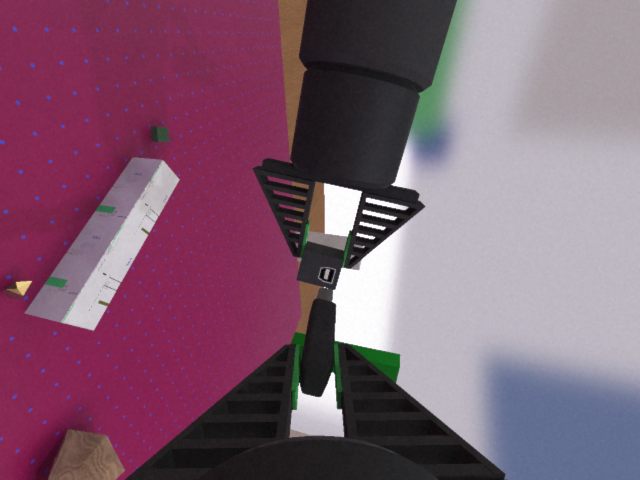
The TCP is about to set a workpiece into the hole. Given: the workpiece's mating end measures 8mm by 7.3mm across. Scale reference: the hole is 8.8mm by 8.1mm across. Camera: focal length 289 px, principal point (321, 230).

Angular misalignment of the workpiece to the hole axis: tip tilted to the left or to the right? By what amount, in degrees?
0°

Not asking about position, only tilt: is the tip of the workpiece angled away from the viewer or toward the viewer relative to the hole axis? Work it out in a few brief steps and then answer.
If it were straight, the workpiece would be seen about 27° from end-on
It's seen about 39° from end-on
Its rear end leans 39 - 27 = 12° away from the viewer, so its tip points toward the viewer
Answer: Toward

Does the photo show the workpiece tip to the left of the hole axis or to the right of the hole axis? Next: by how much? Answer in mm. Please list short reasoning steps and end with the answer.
Tip at (324, 293), hole at (326, 274)
Gap along the axis ≈ 25.2 mm
Pushed straight in, it lands at (327, 274)
Its miss has a component of 0.5 px to the right
Scale that way ≈ 1.66 px/mm
Offset = 0.5 / 1.66 = 0.3 mm
Answer: 0.3 mm right
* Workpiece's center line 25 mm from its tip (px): (320, 329)
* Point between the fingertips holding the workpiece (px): (316, 352)
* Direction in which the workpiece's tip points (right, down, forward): [0.09, -0.44, 0.90]
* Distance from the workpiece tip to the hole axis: 0.3 mm
